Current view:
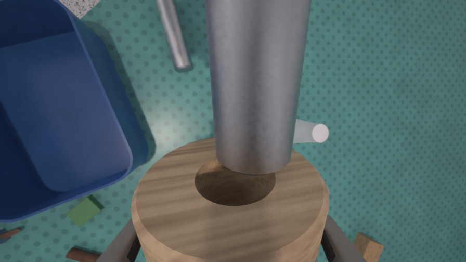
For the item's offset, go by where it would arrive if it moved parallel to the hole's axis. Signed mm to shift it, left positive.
6 mm

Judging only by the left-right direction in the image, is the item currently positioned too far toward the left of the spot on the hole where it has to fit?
No

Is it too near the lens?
No

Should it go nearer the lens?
Yes
